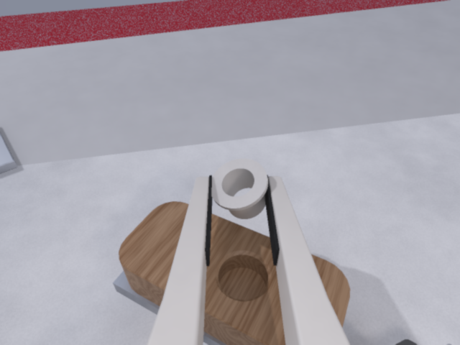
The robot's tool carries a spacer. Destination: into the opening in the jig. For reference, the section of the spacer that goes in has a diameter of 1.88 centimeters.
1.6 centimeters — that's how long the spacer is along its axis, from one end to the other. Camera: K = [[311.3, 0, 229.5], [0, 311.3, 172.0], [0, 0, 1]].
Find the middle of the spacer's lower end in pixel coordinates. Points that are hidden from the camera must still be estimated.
(246, 201)

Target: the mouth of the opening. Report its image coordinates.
(243, 274)

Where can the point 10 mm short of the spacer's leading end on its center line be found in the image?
(241, 190)

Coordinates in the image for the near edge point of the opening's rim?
(241, 298)

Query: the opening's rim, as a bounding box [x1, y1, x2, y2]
[218, 253, 268, 298]

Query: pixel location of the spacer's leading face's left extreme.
(227, 202)

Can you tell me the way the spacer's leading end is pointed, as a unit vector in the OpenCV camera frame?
[0.27, 0.57, 0.78]

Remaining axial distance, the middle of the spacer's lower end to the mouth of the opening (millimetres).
5.0 mm

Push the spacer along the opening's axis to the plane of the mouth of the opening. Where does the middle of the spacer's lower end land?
(246, 208)

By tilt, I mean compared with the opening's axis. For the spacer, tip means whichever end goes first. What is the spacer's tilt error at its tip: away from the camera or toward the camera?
The tip is off by 14° away from the camera.

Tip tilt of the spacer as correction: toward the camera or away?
As correction, the tip should be tilted 14° toward the camera.

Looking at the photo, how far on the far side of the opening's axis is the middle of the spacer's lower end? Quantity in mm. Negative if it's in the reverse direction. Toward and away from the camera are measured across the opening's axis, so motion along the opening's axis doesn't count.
35.1

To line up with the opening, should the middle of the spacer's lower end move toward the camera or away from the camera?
toward
